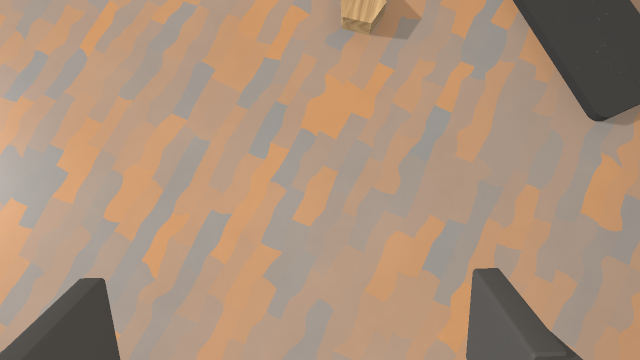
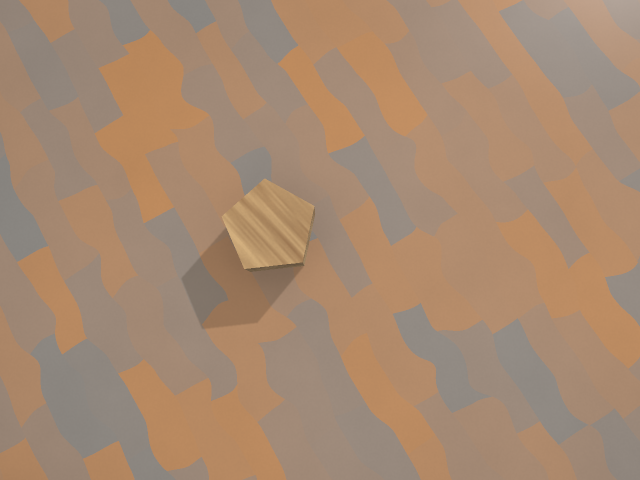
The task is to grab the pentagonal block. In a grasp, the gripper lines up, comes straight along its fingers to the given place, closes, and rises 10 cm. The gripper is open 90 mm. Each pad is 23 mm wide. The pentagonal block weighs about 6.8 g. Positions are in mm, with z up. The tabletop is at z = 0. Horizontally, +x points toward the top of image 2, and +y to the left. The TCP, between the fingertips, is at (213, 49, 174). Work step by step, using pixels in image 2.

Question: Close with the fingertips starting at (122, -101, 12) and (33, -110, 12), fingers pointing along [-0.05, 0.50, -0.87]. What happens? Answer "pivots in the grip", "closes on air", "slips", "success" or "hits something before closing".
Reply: Open fingertips: (256, 106) and (278, 346)
Their height above the table: 12 mm
Way in: clear.
The fingers overlap it by 10 mm from their tips.
Width at the pads: 32 mm
Once gripped, the pads press on it head-on.
Weight: about 6.8 g
Center of mass: (271, 229)
The pads can hold that.
Answer: success
